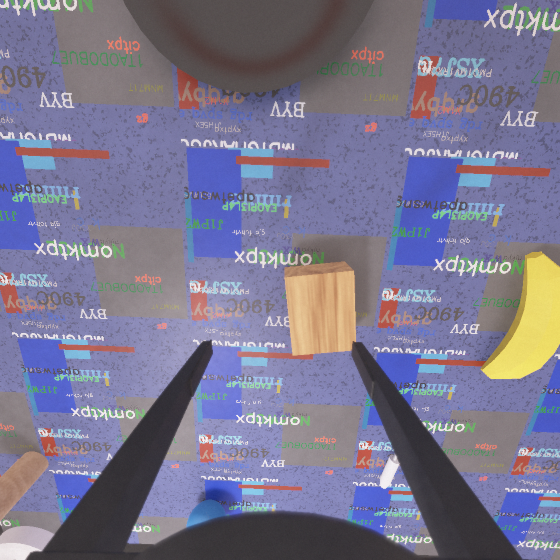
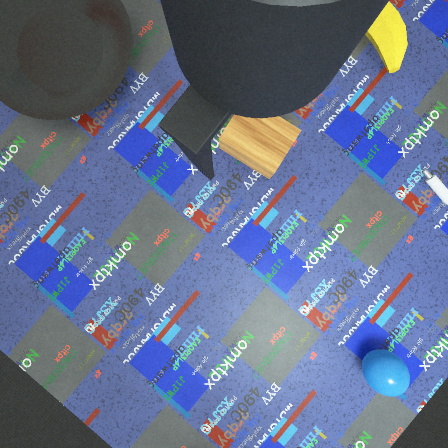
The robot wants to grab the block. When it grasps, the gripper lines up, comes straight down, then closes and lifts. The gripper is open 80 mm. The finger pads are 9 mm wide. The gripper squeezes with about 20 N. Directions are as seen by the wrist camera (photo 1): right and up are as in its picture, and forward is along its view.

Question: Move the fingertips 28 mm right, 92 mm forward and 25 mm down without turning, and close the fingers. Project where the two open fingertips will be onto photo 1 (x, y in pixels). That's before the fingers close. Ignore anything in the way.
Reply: (267, 348) and (355, 349)

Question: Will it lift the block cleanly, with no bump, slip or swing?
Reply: No.

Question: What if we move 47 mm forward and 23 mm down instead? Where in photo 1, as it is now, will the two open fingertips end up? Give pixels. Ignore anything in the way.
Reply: (228, 361) and (334, 362)

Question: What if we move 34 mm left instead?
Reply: (153, 346) and (292, 347)

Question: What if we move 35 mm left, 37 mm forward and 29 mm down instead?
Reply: (176, 374) and (288, 375)

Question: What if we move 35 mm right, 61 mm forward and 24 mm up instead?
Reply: (275, 297) and (375, 298)
